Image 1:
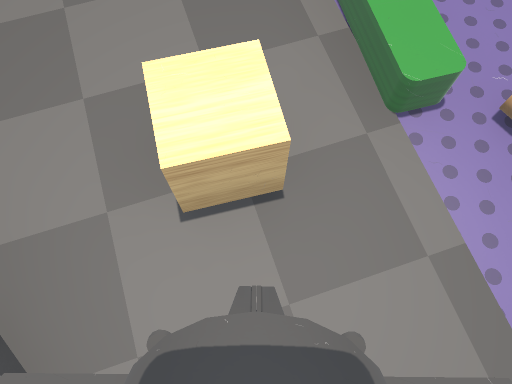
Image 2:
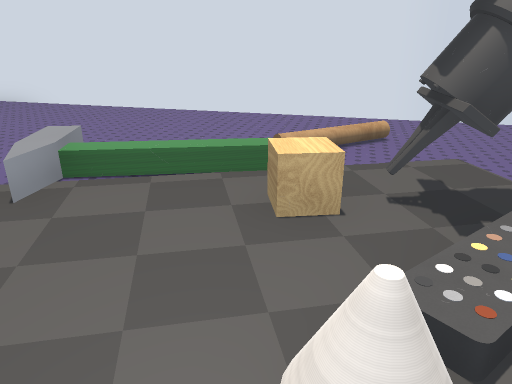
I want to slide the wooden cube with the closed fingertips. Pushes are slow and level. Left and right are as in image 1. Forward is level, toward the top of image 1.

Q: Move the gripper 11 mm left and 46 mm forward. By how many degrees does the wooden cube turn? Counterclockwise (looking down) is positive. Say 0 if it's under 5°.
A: 0
